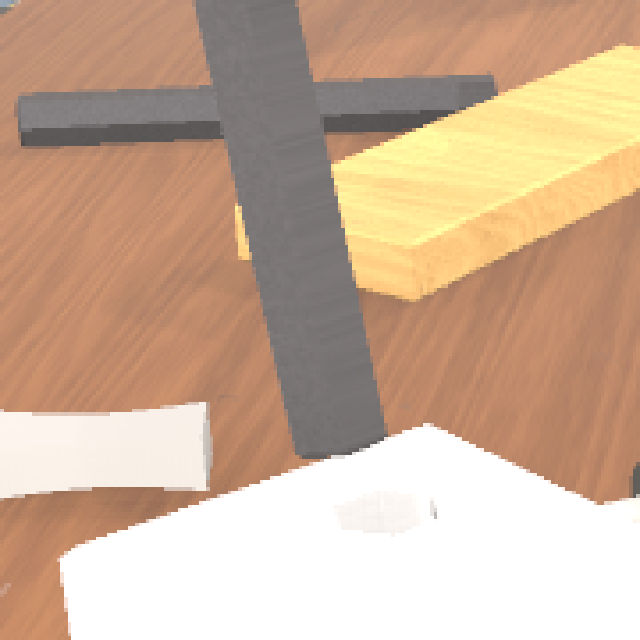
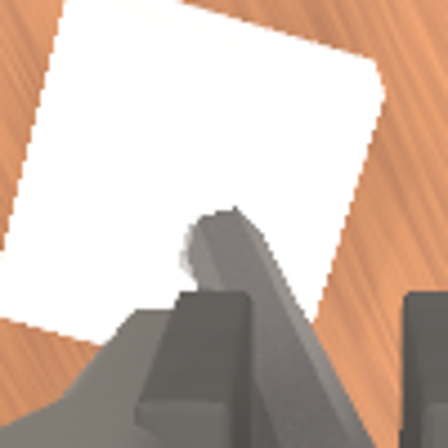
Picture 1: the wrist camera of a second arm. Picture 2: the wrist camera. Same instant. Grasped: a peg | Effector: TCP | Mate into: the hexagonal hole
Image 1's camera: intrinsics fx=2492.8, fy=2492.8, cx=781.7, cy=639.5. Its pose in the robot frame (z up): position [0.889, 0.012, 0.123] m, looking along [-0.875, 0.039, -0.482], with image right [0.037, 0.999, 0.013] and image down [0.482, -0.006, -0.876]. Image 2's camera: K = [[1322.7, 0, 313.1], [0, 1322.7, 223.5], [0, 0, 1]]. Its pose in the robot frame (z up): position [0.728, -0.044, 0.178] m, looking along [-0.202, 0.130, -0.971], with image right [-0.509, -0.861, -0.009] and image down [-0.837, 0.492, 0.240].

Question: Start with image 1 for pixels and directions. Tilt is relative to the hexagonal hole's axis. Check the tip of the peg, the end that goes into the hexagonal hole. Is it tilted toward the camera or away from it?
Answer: Toward the camera

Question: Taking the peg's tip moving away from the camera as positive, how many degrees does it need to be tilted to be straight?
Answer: 8°

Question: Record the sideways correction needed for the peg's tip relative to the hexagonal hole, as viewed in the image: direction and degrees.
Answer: Left, 7°

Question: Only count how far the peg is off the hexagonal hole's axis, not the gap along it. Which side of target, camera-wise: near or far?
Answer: Near.

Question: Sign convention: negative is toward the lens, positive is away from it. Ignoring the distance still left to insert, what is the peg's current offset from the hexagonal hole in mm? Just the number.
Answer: -1.7

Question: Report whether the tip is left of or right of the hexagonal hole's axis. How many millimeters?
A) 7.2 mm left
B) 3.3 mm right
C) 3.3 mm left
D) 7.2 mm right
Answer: C

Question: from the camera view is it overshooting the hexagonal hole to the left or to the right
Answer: to the left
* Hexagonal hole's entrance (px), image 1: (386, 511)
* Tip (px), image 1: (340, 444)
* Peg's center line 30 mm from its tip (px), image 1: (260, 75)
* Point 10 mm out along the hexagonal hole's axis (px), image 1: (378, 400)
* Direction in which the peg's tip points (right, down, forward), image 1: [0.14, 0.91, 0.38]
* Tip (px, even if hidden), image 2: (224, 242)
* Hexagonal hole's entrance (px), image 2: (216, 255)
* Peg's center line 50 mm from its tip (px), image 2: (300, 428)
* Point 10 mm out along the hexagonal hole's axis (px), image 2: (208, 279)
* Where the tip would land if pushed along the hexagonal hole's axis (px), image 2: (228, 226)
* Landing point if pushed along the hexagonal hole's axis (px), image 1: (347, 522)
